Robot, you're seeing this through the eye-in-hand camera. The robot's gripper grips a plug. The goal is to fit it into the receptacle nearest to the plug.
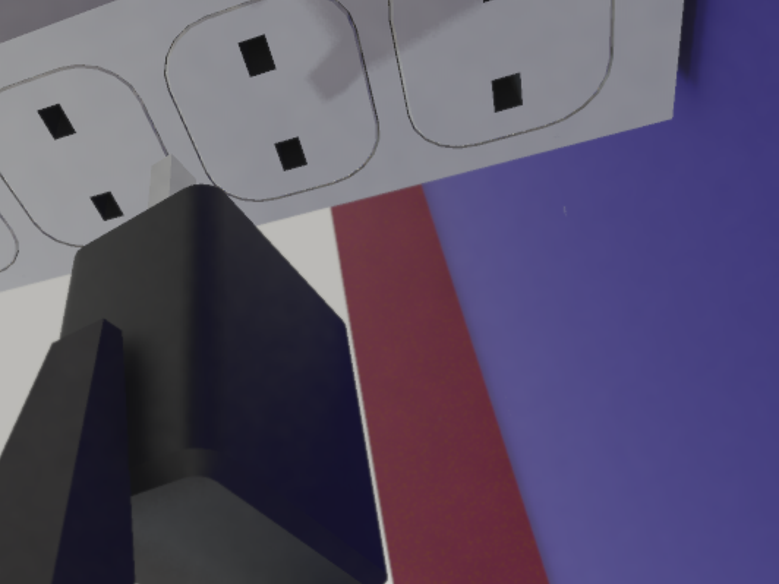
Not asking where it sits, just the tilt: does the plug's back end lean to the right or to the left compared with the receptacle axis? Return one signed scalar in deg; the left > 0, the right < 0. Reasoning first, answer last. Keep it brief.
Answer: Tip at (214, 213)
50 mm back along its center line: (216, 493)
If it were straight, that would be at (216, 493)
The difference has a component of 0.0 px to the left
At about 8.47 px/mm, that's 0.0 / 8.47 = 0.0 mm
Its back end leans asin(0.0 / 50) = 0° that way
Answer: 0
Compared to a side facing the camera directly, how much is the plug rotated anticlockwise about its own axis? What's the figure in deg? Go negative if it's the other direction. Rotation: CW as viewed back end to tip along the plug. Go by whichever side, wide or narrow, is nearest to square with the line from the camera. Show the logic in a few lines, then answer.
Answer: Across its tip, its midline runs from (205, 218) to (224, 207)
Square to the camera, that would run from (202, 213) to (227, 213)
So it's rolled about 35° anticlockwise
Answer: 35
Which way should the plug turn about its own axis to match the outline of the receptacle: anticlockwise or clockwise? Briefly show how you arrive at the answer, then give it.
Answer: Across its tip, its midline runs from (205, 218) to (224, 207)
Matched to the receptacle, that would run from (203, 216) to (226, 210)
So it's rolled about 16° anticlockwise
Answer: clockwise
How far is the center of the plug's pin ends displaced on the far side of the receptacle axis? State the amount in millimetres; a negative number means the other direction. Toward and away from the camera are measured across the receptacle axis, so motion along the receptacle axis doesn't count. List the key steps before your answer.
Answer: Tip at (214, 213), receptacle at (275, 107)
Gap along the axis ≈ 22.2 mm
Pushed straight in, it lands at (214, 134)
Its miss has a component of 21.7 px further from the camera
Scale that way ≈ 4.57 px/mm
Offset = 21.7 / 4.57 = 4.7 mm
Answer: 4.7
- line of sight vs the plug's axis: 41 degrees
